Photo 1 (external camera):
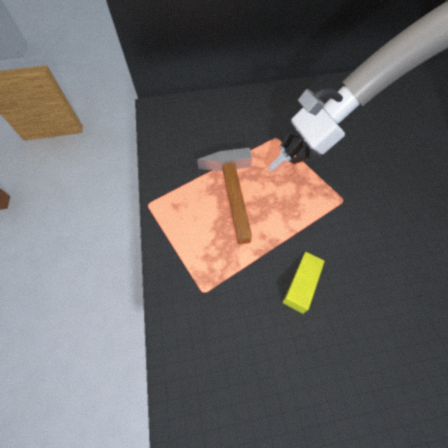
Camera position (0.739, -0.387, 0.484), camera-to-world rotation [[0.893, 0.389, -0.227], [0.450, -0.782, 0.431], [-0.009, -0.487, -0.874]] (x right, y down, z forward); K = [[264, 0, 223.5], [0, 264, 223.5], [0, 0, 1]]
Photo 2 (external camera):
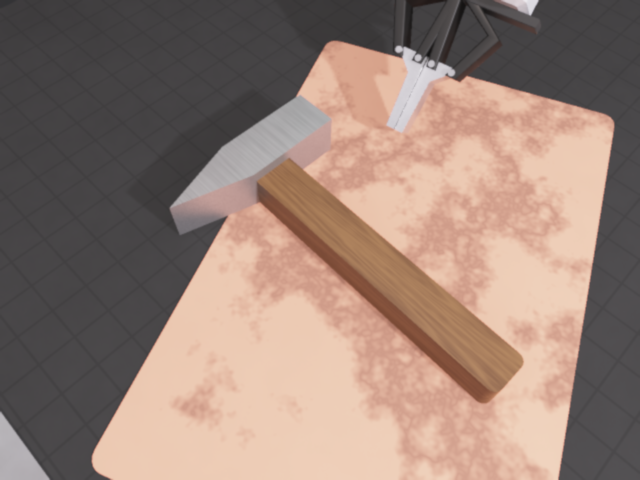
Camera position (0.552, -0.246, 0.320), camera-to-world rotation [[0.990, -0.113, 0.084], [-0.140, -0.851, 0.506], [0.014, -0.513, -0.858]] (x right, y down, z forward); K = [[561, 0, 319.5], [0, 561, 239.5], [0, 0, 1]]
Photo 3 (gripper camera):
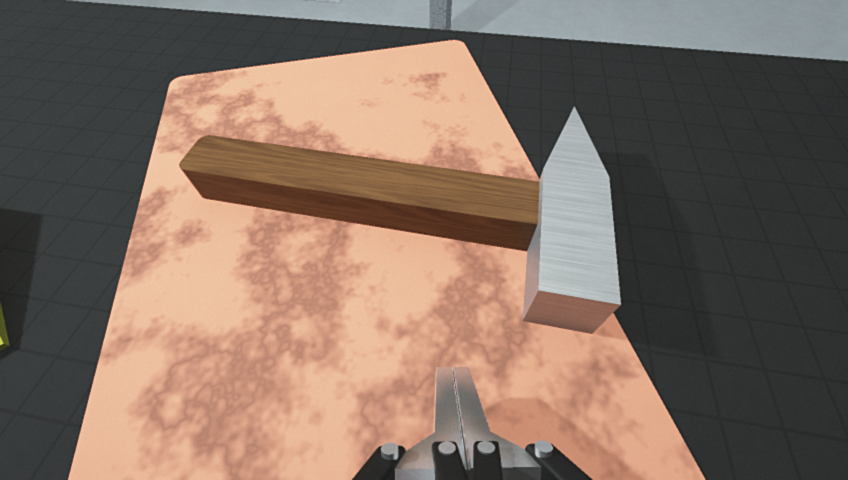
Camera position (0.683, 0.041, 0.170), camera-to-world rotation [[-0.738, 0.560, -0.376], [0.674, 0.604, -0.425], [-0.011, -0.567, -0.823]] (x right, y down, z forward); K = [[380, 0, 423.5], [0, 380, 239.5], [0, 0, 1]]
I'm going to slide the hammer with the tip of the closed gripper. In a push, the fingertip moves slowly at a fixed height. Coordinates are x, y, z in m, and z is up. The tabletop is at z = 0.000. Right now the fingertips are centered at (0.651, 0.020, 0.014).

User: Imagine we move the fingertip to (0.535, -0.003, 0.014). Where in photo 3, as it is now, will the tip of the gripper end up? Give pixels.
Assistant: (576, 201)

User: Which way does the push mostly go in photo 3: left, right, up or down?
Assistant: up

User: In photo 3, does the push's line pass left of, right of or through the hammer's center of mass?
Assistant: Right of it

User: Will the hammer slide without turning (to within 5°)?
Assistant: No
